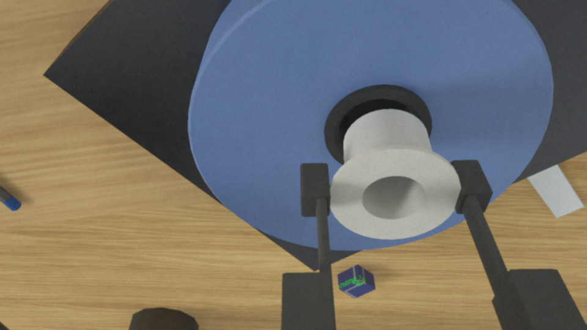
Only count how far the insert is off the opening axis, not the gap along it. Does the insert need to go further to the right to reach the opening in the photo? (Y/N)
N
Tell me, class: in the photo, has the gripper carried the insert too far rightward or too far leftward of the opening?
It has carried it too far rightward.
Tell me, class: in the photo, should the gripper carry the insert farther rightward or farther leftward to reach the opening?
It should carry it farther leftward.
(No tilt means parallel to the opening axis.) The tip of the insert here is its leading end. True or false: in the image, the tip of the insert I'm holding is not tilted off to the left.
True
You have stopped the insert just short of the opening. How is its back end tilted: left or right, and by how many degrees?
Left, 3°
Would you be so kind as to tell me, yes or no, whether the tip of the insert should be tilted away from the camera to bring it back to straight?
No
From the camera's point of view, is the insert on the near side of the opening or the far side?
The near side.
